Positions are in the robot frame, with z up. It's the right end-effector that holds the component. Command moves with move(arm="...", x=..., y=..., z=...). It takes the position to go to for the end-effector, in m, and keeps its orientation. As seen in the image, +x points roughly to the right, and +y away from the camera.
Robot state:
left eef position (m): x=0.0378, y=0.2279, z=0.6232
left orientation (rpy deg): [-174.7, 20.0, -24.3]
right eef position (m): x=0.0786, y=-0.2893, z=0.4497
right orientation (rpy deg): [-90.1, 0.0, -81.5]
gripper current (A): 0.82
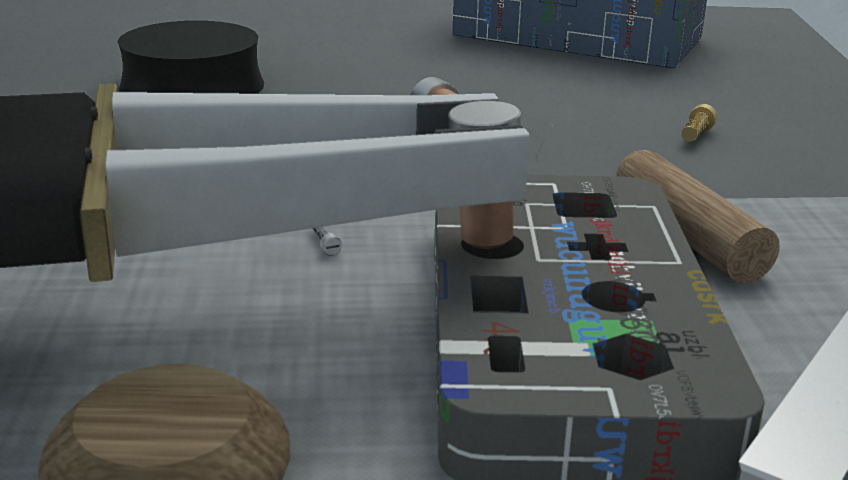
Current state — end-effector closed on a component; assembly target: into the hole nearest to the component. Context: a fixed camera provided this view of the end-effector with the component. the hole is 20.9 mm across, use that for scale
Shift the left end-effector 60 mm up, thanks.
move(arm="left", x=0.0378, y=0.2279, z=0.6832)
